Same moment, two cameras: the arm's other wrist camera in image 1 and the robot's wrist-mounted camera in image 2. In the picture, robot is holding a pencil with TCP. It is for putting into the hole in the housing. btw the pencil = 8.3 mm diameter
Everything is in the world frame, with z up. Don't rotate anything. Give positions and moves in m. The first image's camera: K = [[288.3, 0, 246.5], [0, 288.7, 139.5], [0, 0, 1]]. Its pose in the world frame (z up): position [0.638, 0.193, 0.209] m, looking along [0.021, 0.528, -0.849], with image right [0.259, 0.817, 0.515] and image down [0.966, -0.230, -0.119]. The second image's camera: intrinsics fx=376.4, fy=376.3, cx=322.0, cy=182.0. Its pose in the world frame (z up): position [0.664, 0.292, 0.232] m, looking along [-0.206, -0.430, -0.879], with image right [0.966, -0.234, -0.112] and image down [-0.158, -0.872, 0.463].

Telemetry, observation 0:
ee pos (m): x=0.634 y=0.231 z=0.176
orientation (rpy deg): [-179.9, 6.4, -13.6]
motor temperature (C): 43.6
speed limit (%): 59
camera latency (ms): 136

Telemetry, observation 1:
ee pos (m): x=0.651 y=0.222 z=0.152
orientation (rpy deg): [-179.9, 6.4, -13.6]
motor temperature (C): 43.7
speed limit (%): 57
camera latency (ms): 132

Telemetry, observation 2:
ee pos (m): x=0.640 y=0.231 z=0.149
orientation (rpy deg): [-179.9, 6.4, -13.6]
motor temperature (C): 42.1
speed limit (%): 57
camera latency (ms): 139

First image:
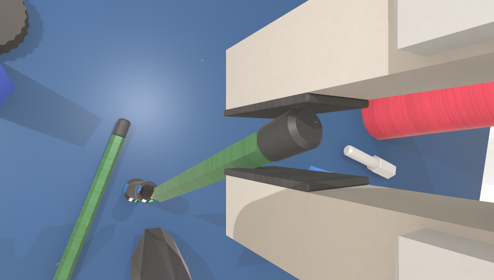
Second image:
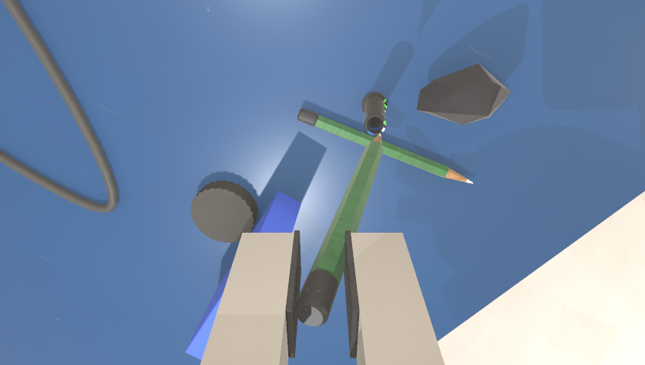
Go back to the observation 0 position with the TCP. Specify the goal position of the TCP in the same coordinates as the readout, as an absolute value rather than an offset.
x=0.634 y=0.231 z=0.176

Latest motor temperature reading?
42.1 C

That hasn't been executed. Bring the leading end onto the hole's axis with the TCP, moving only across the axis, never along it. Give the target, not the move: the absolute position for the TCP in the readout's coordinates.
x=0.638 y=0.232 z=0.149
